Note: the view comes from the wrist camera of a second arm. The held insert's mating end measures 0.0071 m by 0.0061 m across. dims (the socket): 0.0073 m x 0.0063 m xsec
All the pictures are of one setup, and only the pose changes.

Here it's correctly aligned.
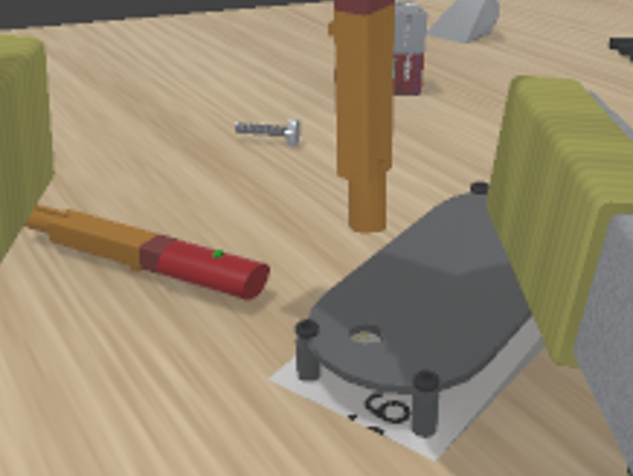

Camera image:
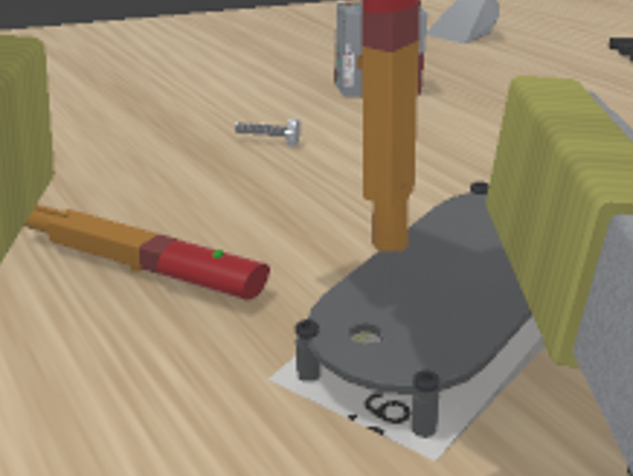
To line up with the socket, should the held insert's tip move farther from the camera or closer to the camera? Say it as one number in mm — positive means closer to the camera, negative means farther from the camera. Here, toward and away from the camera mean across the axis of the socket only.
7.1
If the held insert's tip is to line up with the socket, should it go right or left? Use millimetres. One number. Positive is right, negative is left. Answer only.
-4.3
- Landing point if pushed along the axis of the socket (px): x=386, y=311

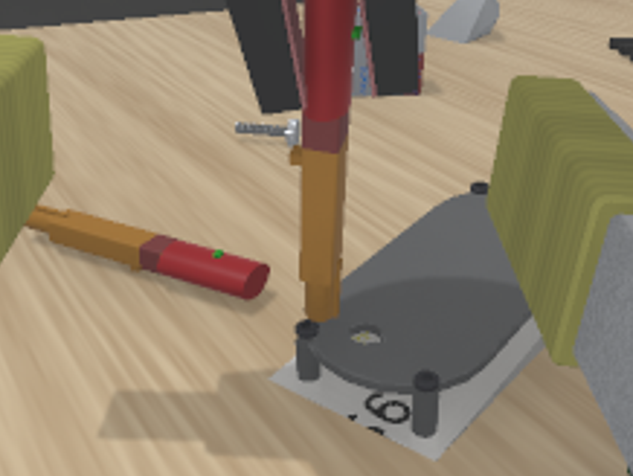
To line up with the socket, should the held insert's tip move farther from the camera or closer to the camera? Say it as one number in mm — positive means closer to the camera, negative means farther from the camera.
4.1
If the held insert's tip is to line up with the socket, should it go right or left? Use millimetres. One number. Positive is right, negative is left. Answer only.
9.2
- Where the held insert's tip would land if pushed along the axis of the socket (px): x=319, y=320

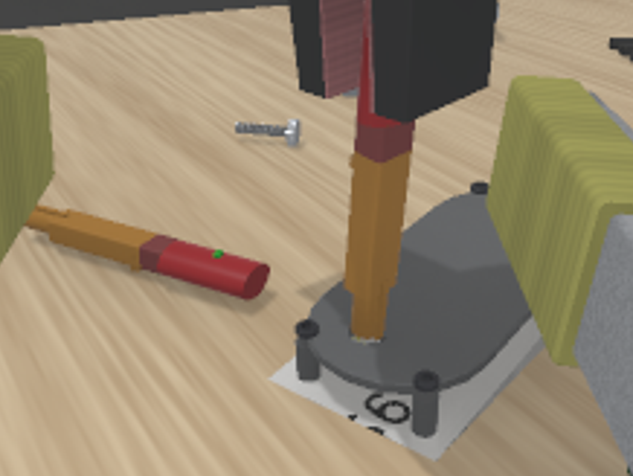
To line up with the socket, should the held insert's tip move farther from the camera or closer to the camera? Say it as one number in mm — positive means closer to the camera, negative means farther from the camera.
0.1
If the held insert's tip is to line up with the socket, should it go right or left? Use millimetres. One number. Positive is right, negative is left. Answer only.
0.0
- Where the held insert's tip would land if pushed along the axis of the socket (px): x=365, y=332

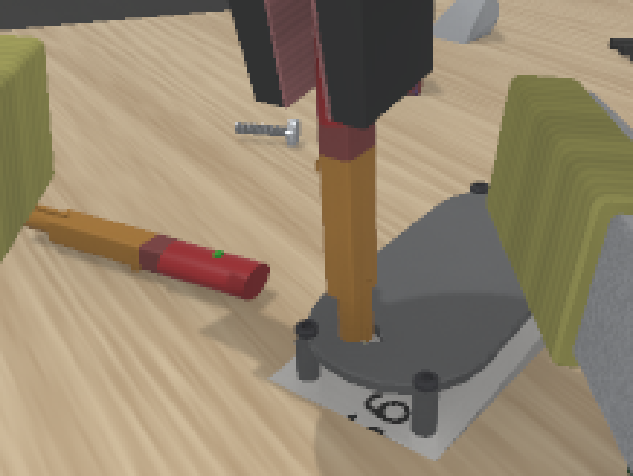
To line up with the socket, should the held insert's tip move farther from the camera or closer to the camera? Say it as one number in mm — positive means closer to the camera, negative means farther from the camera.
-1.2
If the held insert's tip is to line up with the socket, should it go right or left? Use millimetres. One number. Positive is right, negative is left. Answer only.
2.3
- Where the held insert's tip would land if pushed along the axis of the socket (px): x=353, y=336

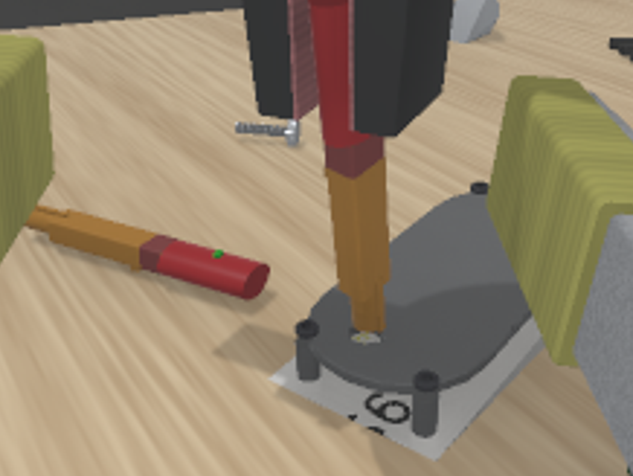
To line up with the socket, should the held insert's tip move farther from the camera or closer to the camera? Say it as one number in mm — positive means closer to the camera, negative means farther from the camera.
1.3
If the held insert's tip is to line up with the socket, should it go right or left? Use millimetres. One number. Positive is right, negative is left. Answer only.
-0.4
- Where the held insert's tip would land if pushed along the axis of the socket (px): x=367, y=328

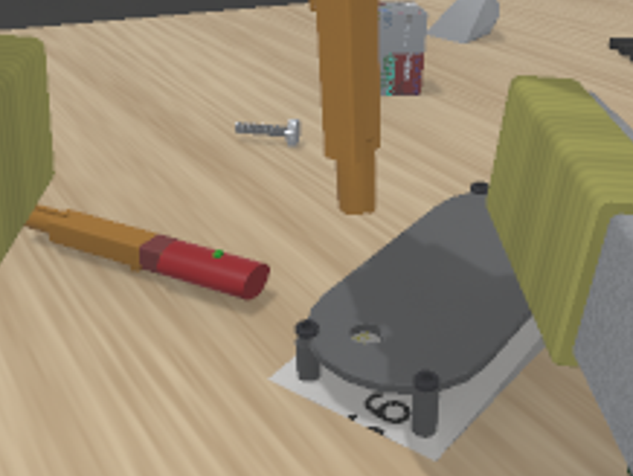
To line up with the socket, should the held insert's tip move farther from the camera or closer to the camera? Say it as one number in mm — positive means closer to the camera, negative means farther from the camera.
-2.6
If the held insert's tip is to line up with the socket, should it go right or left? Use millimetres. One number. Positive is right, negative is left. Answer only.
1.8
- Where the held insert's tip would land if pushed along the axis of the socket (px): x=356, y=340

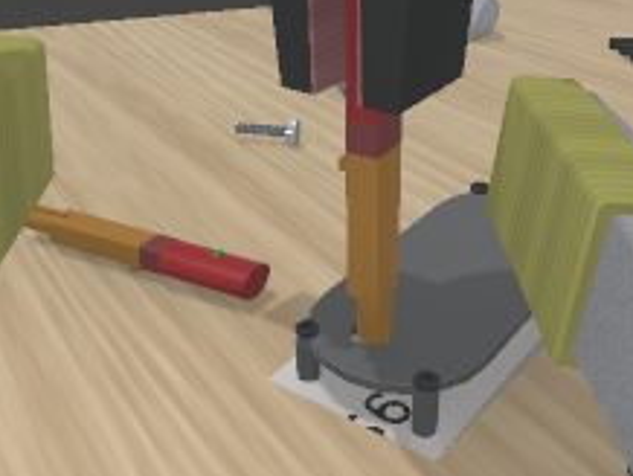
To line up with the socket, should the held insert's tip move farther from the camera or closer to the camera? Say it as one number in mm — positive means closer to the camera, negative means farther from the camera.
-3.5
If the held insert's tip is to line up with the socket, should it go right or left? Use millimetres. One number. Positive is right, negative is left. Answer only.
-1.5
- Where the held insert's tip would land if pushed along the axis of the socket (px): x=372, y=343
